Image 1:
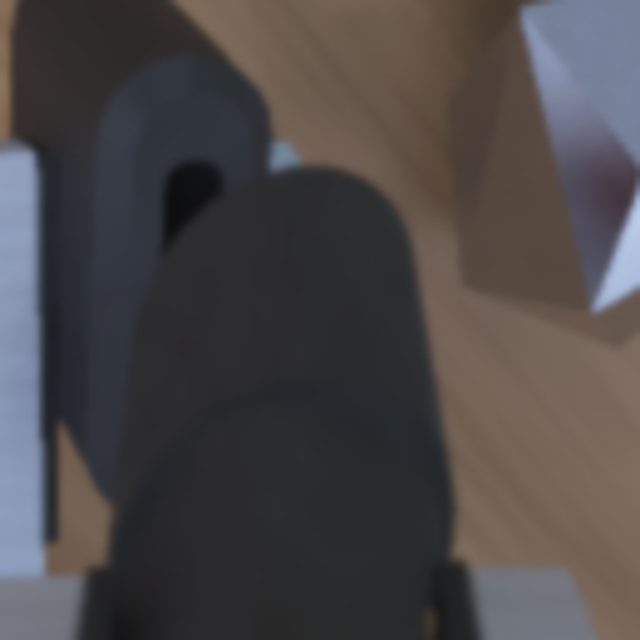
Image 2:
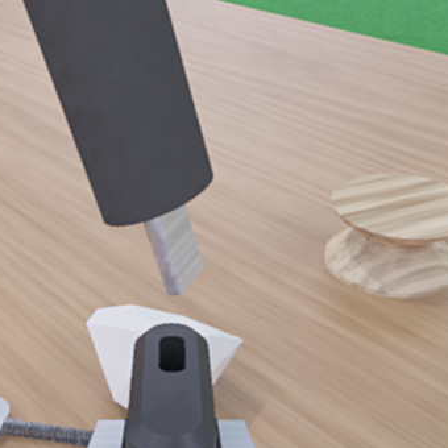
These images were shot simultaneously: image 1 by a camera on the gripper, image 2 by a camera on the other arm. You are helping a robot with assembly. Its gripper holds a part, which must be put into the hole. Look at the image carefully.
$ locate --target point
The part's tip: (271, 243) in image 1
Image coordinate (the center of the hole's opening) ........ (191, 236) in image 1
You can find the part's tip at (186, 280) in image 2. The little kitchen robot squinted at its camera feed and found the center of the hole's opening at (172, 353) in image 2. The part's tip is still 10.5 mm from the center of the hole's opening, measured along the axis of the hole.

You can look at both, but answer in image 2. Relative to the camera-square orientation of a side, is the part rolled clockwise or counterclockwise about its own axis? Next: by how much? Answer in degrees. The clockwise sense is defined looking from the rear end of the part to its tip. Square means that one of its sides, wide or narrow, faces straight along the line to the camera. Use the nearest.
clockwise, 32°

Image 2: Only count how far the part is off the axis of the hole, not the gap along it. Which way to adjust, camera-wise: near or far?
Near.

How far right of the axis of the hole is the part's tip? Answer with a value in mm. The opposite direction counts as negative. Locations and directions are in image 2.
2

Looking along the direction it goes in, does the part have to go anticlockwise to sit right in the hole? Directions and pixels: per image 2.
Yes

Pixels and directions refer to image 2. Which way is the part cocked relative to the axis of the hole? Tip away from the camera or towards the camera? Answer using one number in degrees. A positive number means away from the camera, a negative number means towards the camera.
0

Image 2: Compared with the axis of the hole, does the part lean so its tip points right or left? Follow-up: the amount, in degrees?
right, 17°
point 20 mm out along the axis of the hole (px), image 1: (282, 356)
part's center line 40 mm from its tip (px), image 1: (276, 535)
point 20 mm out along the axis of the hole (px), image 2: (172, 227)
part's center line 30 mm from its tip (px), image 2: (120, 72)
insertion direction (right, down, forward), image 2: [0.00, 0.87, 0.50]
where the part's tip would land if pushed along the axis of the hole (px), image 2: (185, 342)
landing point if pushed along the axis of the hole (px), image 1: (224, 186)
